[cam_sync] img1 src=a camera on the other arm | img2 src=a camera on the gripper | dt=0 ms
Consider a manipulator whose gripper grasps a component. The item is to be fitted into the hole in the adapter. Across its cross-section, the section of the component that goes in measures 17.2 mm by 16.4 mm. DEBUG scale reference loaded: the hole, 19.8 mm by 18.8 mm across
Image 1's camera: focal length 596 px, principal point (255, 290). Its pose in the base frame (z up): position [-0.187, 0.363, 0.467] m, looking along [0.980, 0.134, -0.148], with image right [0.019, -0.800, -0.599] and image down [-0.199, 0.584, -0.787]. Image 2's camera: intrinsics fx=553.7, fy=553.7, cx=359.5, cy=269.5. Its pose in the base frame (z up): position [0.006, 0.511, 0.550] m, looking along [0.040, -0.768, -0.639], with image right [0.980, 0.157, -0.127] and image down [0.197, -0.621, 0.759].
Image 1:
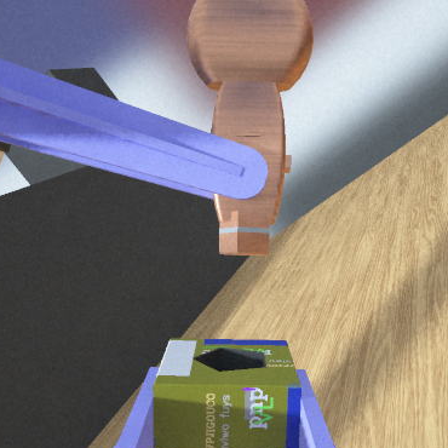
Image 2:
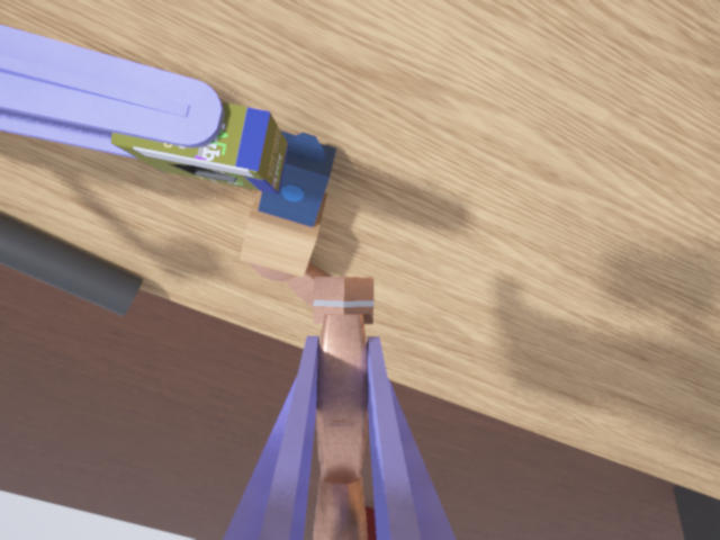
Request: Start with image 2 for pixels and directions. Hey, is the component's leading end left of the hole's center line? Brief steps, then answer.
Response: Leading end at (344, 277), hole at (205, 173)
Gap along the axis ≈ 21.4 mm
Pushed straight in, it lands at (358, 205)
Its miss has a component of 156.1 px right
Scale that way ≈ 3.5 px/mm
Offset = 156.1 / 3.5 = 44.6 mm
Answer: No
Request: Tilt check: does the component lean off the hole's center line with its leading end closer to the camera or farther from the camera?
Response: Farther
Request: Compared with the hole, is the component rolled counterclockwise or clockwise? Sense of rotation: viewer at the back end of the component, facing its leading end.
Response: Clockwise
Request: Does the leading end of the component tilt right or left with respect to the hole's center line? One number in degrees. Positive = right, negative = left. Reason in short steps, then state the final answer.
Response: Leading end at (344, 277)
50 mm back along its center line: (341, 449)
If it were straight, that would be at (310, 446)
The difference has a component of 30.4 px right
At about 3.41 px/mm, that's 30.4 / 3.41 = 8.9 mm
Its back end leans asin(8.9 / 50) = 10° that way, so its leading end points left
Answer: -10
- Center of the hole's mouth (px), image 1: (232, 358)
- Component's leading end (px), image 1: (246, 254)
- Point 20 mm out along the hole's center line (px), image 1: (234, 284)
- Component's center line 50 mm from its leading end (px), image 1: (249, 102)
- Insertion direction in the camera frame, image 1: [-0.03, 0.98, 0.20]
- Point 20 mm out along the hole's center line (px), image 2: (191, 241)
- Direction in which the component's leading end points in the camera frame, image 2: [0.01, -1.00, 0.03]
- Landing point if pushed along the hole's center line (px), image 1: (244, 317)
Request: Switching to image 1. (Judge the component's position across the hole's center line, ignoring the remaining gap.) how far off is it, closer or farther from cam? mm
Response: farther, 44.7 mm
